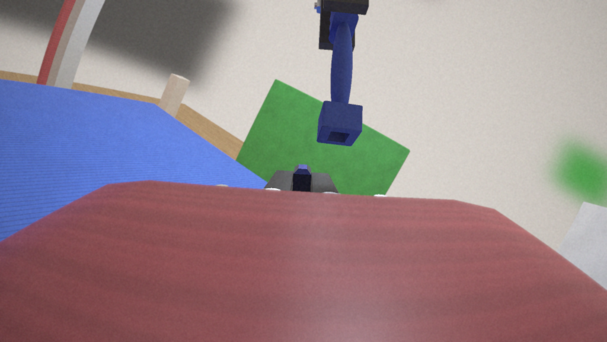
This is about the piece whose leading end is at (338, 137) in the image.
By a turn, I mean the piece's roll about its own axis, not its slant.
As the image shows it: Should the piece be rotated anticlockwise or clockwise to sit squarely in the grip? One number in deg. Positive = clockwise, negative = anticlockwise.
-3
